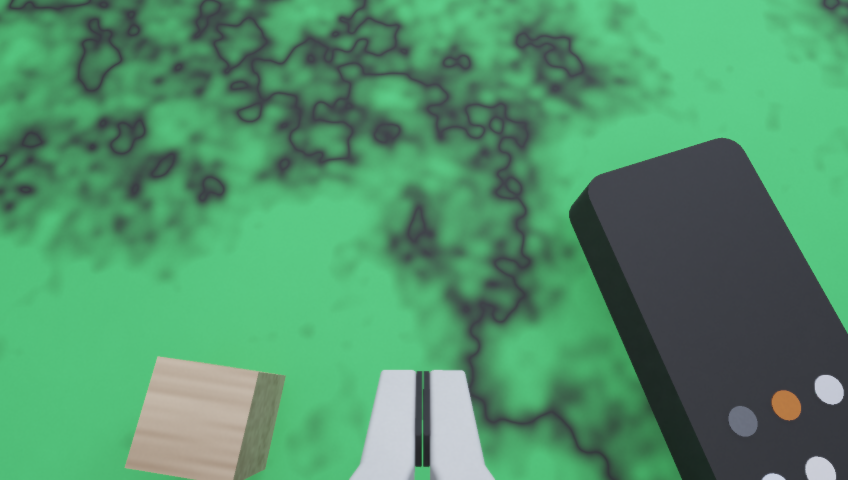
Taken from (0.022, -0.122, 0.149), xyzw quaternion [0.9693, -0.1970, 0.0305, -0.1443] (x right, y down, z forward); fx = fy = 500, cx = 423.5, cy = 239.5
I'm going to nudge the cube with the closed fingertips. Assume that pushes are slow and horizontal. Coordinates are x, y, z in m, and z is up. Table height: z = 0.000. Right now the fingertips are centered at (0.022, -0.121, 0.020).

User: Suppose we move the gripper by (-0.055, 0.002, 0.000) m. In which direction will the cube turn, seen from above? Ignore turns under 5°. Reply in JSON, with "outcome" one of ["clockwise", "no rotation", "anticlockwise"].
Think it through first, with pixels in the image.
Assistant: The push goes from (422, 386) to (206, 474).
In the image, it goes mostly left.
The center of mass is at (214, 416). Projected to the push's height, it's at (202, 417).
The push's line passes below the center of mass.
Pushing left, below the center of mass, turns it clockwise.
Answer: {"outcome": "clockwise"}

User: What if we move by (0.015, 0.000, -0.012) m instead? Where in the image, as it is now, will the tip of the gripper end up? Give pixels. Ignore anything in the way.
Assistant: (471, 364)

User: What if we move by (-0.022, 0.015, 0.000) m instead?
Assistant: (319, 365)

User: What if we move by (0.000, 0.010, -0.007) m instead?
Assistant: (407, 348)

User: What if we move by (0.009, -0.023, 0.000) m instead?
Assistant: (496, 460)
